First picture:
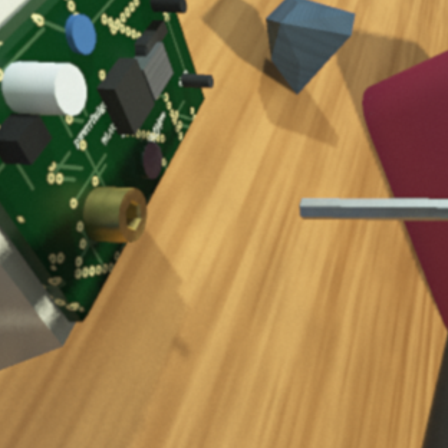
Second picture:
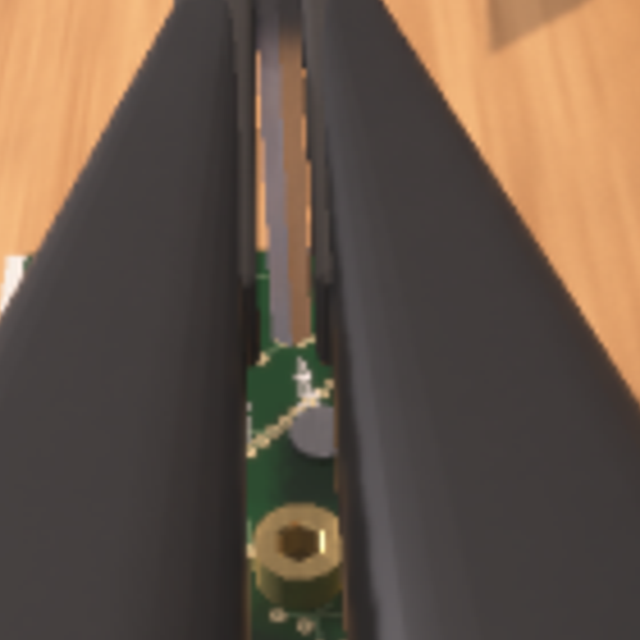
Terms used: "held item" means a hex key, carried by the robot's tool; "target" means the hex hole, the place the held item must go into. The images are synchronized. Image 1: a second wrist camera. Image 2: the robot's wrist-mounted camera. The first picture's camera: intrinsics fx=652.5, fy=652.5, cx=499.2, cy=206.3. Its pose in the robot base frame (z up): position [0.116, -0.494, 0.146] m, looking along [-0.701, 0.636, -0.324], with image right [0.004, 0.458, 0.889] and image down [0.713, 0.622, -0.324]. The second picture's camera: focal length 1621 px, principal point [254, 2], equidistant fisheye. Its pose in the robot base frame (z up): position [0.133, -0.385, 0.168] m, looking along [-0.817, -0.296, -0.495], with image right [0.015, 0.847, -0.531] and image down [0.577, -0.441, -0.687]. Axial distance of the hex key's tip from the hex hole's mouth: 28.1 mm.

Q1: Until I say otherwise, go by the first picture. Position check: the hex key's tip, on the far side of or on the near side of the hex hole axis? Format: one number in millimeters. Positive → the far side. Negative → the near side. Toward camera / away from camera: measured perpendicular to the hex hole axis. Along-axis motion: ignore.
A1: +2

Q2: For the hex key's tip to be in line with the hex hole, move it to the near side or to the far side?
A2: near side

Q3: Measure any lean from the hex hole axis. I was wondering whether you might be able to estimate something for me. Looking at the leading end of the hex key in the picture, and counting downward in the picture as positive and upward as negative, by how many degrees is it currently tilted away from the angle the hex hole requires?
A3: +2°

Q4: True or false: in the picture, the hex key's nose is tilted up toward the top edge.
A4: False

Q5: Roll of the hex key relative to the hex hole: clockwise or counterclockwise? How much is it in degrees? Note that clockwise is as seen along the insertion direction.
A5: Unclear from this view: somewhere between 22° clockwise and 7° counterclockwise. A closer look or another angle would help.
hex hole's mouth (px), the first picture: [133, 215]
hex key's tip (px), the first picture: [301, 208]
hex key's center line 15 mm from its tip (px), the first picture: [386, 209]
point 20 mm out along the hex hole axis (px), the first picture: [251, 219]
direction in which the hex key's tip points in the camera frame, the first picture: [-1.00, -0.01, -0.05]
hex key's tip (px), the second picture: [291, 332]
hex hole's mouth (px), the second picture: [300, 540]
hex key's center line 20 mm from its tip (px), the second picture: [284, 157]
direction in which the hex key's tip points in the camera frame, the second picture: [0.04, 0.83, 0.56]
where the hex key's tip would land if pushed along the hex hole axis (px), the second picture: [296, 519]
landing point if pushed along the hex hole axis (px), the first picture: [138, 203]
